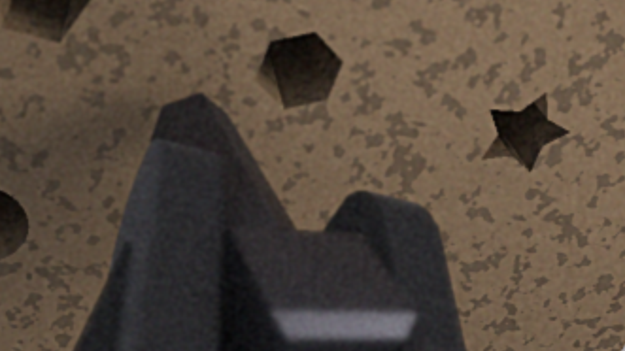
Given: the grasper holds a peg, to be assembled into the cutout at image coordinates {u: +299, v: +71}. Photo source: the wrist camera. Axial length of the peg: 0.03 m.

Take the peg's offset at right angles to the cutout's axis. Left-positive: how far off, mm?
11 mm

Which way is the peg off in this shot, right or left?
It's off to the left.

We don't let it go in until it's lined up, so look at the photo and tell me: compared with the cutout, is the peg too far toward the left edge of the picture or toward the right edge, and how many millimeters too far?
Toward the left edge, 11 mm

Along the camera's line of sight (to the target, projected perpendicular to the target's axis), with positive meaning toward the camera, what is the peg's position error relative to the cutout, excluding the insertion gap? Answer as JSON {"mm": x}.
{"mm": -2}

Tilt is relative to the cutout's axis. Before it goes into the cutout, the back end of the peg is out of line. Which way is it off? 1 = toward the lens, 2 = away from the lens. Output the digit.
2

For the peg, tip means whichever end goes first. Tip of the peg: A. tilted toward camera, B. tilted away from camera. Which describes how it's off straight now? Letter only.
A

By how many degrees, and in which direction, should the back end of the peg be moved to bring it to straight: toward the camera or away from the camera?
6°, toward the camera

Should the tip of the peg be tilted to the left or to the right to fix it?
The tip should be tilted to the right.
